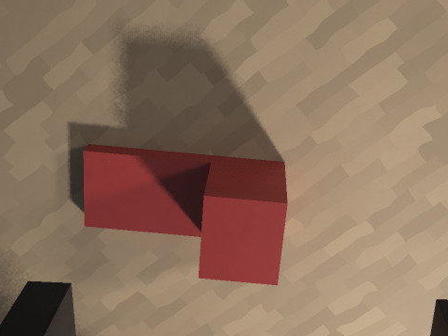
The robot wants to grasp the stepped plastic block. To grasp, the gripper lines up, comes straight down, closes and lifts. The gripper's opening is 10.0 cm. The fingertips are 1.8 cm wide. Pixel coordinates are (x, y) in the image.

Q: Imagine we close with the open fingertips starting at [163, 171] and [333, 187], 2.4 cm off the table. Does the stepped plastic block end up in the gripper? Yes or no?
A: Yes
